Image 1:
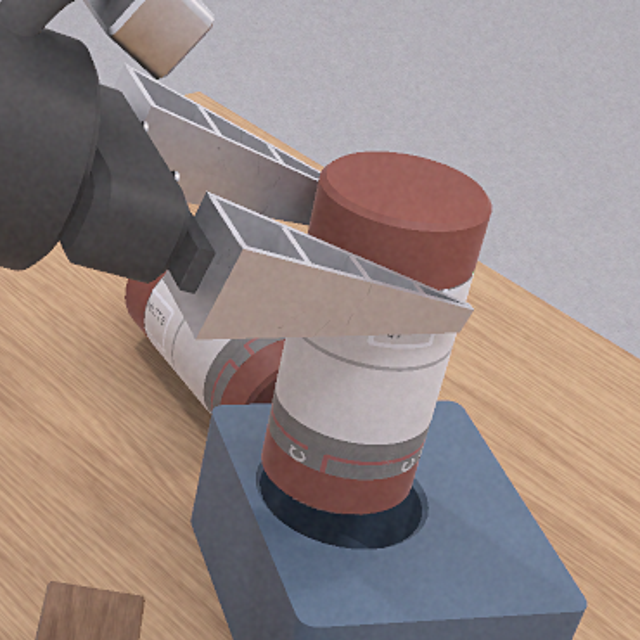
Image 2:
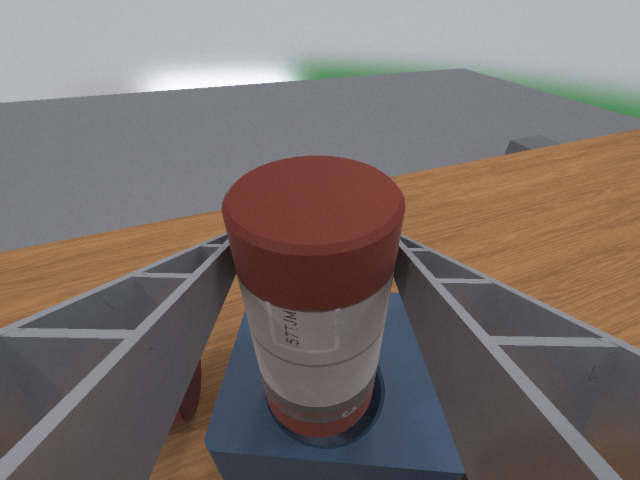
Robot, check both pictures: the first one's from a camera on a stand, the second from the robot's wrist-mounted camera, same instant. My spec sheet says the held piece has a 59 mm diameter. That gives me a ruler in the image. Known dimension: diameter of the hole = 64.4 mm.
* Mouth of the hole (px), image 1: (341, 491)
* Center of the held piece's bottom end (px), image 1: (335, 471)
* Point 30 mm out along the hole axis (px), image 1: (359, 429)
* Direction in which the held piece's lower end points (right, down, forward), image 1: [-0.11, 0.79, 0.61]
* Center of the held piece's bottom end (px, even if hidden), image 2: (319, 380)
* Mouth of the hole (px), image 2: (325, 382)
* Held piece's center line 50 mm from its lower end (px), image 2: (317, 324)
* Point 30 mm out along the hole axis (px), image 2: (327, 352)
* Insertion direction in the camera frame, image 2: [-0.02, 0.78, 0.62]
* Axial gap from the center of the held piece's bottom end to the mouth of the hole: 7.4 mm
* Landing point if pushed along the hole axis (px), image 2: (318, 387)
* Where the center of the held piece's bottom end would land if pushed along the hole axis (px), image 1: (331, 486)
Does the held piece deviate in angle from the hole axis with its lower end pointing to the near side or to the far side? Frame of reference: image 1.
Near side
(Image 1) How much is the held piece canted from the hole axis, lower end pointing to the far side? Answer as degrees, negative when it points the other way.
-2
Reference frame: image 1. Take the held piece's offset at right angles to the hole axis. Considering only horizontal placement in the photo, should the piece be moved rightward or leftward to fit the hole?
It should be moved rightward.
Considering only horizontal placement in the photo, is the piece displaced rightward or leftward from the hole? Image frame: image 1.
It's displaced leftward.
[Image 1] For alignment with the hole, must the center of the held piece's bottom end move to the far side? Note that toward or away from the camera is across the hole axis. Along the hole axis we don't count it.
No
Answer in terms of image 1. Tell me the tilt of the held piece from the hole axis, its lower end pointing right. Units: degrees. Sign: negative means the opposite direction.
1
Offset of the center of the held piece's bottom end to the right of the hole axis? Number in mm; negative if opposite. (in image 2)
-3.5
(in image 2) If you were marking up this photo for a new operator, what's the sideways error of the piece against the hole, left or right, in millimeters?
Left, 3.5 mm
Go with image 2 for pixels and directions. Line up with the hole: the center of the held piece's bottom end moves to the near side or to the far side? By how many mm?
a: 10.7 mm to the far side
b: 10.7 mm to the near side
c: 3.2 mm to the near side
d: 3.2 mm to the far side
d
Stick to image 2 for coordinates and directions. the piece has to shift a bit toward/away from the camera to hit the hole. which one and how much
away, 3.2 mm
